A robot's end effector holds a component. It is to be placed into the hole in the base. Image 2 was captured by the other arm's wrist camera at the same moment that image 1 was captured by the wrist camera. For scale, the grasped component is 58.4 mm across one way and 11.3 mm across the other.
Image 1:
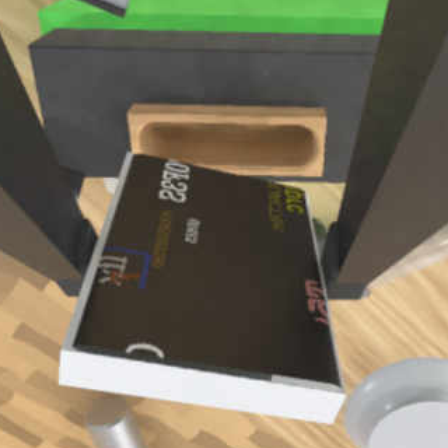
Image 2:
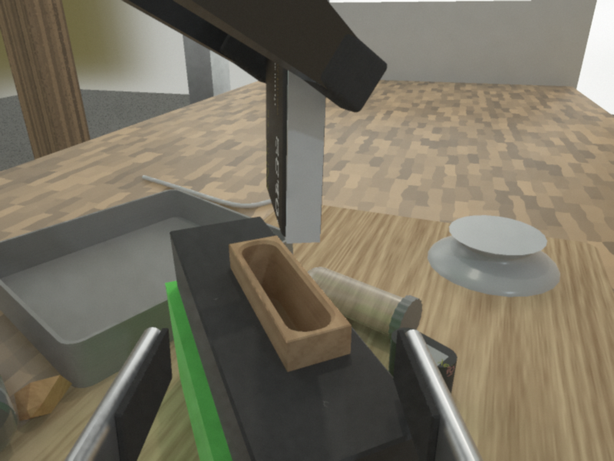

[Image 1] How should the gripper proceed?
Swing the component's rear end 4 degrees left and 3 degrees to the near side, pivoting on its tip. Turn it 13 degrees counterclockwise, as seen from its rear end. Shift the component 4 mm to the near side. Then guide it straight in.
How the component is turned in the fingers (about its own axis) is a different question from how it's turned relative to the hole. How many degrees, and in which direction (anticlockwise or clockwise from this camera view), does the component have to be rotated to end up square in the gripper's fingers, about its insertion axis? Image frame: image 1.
13°, anticlockwise
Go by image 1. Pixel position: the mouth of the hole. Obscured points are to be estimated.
[227, 146]
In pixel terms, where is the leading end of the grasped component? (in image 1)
[218, 185]
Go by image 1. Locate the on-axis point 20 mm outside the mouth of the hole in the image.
[222, 167]
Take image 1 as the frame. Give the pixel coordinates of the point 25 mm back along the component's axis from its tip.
[216, 224]
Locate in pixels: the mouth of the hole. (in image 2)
[281, 278]
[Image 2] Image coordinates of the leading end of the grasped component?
[289, 209]
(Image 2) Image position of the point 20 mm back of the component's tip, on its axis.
[290, 150]
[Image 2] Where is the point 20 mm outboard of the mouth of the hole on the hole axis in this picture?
[279, 227]
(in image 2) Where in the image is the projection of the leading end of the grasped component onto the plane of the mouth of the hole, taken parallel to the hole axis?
[291, 277]
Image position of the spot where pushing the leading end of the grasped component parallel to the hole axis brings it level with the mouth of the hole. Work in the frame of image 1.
[224, 155]
